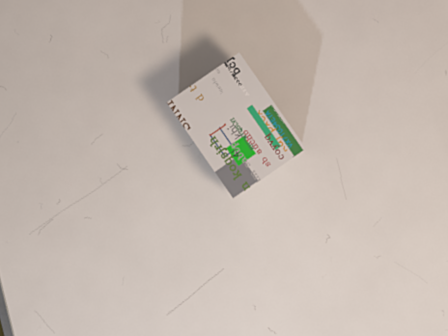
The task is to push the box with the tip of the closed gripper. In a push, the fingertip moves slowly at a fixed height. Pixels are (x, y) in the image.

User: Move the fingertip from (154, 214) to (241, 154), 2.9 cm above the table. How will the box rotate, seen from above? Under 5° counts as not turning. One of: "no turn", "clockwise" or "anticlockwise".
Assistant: anticlockwise

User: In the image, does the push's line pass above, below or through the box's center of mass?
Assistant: Below it

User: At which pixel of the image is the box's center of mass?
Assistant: (237, 129)
